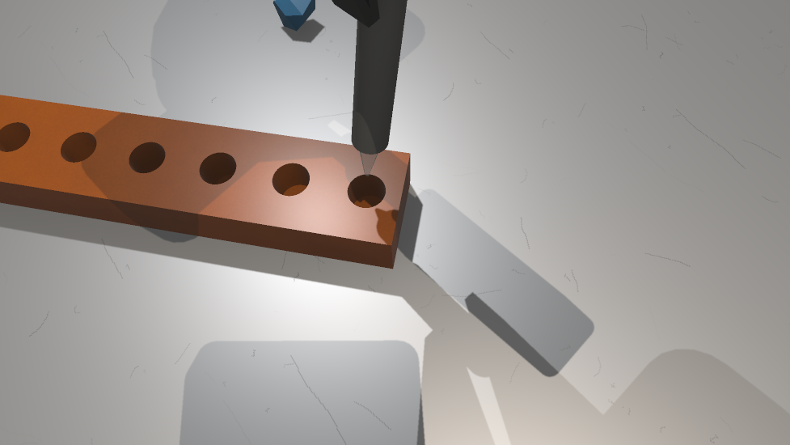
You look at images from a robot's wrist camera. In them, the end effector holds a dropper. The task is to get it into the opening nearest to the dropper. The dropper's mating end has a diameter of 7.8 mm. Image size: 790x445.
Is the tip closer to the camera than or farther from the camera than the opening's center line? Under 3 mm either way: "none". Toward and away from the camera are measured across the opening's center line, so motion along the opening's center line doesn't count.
none

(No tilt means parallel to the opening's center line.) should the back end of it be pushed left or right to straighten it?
left

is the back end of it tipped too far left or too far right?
right

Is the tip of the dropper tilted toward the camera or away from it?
toward

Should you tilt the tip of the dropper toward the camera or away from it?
away
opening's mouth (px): (366, 190)
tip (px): (366, 174)
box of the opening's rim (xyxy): [347, 174, 385, 208]
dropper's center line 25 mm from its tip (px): (371, 124)
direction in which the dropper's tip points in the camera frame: [-0.07, 0.55, 0.83]
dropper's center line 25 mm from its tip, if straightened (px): (361, 132)
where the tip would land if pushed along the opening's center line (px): (369, 193)
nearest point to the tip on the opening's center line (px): (363, 171)
